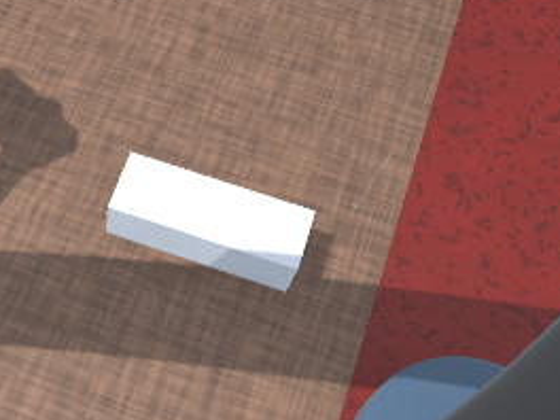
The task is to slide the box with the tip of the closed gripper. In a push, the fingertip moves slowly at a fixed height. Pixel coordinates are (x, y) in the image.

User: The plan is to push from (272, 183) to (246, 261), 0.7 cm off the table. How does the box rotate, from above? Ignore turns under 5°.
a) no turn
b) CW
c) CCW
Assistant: b

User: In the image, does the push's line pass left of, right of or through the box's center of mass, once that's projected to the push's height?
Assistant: Right of it

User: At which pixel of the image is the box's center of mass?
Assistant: (208, 221)

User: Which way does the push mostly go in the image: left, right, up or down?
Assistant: down
